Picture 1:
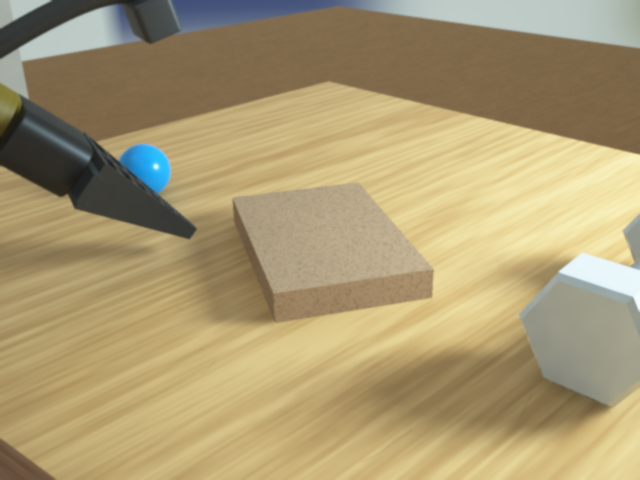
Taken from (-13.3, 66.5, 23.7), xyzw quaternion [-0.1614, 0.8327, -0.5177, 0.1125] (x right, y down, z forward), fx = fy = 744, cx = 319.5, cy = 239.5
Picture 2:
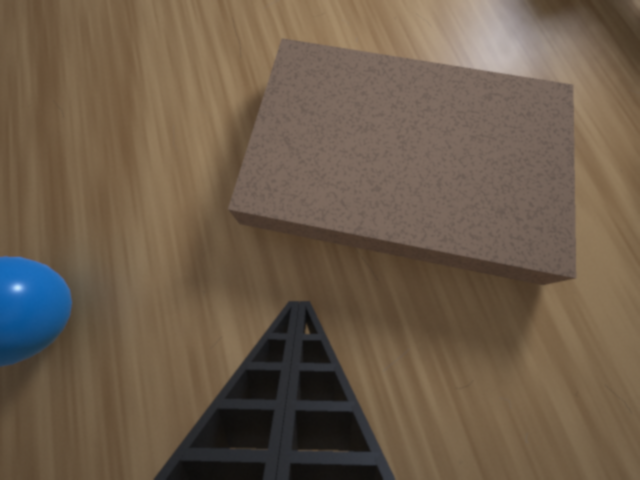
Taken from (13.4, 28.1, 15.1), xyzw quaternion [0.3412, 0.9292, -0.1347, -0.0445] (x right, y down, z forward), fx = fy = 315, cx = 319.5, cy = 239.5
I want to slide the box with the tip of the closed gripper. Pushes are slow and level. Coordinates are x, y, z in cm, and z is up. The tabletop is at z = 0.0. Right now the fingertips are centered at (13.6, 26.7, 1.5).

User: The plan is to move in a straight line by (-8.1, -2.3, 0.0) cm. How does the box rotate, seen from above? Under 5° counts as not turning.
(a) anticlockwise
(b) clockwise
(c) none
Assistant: c

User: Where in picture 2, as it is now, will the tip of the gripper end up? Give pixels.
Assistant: (399, 162)

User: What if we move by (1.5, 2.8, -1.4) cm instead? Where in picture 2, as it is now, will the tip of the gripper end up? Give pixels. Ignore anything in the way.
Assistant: (316, 383)

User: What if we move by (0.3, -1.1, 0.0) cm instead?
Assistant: (278, 292)
